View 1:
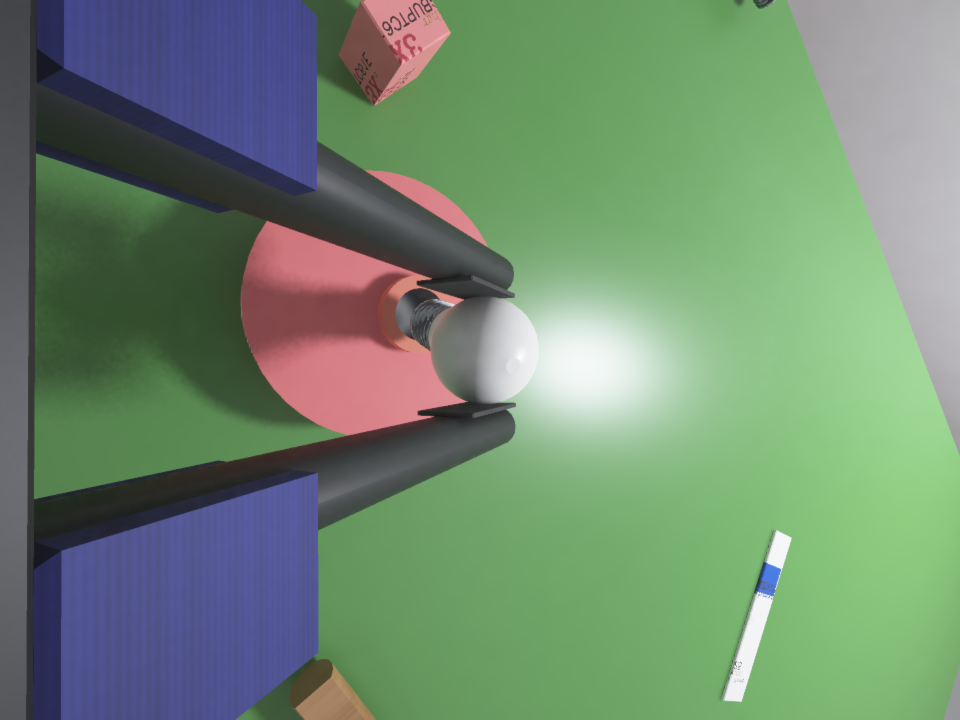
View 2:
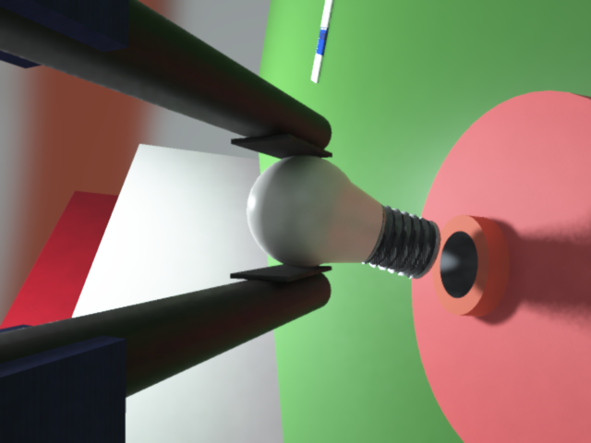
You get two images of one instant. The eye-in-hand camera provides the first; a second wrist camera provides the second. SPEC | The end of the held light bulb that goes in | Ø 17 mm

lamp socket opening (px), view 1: [420, 314]
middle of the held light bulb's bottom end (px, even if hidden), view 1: [432, 323]
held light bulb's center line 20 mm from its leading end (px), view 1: [459, 337]
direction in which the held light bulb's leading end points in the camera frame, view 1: [-0.48, -0.28, 0.83]
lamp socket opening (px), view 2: [457, 264]
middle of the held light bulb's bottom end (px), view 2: [424, 250]
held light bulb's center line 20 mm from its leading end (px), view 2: [357, 228]
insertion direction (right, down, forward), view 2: [0.97, 0.10, 0.20]
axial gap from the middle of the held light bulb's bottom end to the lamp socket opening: 10.1 mm
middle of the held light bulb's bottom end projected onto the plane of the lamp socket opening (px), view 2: [457, 253]
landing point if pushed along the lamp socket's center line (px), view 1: [421, 322]
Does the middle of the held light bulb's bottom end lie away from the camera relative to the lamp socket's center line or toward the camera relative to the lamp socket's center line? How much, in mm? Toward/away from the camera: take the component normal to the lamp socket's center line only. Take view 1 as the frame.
away, 0.2 mm
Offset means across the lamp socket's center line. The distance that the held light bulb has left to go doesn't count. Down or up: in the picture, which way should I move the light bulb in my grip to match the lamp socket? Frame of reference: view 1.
up
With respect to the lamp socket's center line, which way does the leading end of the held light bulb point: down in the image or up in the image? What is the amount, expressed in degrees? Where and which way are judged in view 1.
up, 11.3°
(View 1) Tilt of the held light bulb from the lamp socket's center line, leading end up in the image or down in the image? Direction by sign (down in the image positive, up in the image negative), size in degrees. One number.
-11.3
